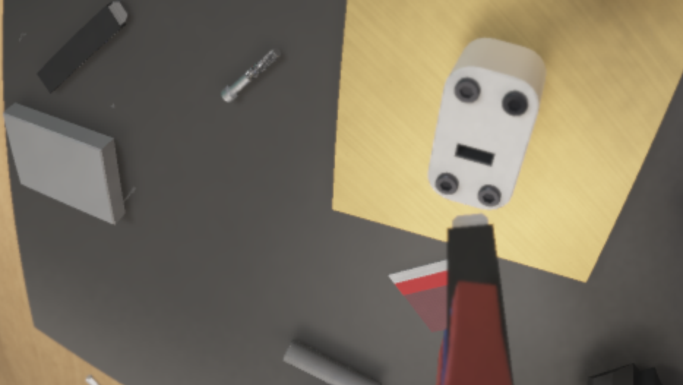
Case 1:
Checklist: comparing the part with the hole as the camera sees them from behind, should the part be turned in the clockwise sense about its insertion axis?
Yes
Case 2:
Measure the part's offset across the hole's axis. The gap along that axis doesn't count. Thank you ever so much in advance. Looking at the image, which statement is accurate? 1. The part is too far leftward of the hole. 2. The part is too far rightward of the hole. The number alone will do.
2
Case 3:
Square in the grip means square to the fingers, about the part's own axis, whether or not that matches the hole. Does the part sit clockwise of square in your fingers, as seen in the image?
No
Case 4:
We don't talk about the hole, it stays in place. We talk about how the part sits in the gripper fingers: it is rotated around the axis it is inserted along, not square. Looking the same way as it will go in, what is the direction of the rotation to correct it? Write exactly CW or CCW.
CW
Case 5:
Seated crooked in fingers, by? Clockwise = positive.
-16°
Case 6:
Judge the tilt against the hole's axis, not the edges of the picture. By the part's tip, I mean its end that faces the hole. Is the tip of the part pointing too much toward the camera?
No
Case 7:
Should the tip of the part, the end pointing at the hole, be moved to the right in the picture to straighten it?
Yes
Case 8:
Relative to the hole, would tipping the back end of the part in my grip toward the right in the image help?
No
